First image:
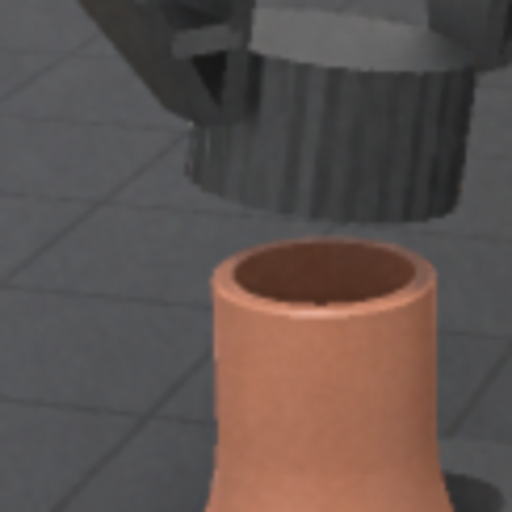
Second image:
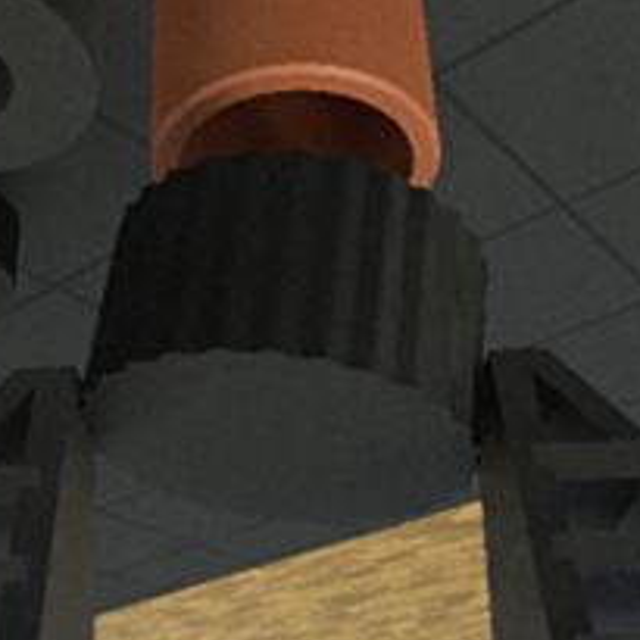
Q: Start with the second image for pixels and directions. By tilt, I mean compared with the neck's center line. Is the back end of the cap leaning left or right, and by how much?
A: Left, 8.7°
